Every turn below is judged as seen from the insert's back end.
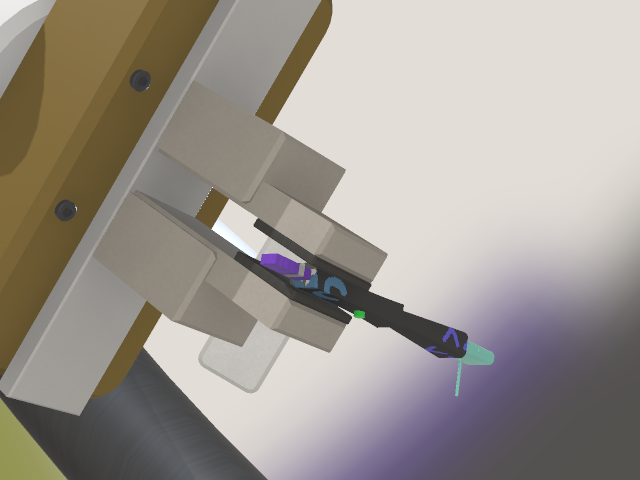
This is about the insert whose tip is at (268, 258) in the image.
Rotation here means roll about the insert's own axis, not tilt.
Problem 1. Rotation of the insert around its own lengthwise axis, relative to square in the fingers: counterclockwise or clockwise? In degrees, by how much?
clockwise, 28 degrees

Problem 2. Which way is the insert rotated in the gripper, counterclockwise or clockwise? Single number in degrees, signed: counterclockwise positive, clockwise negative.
-28
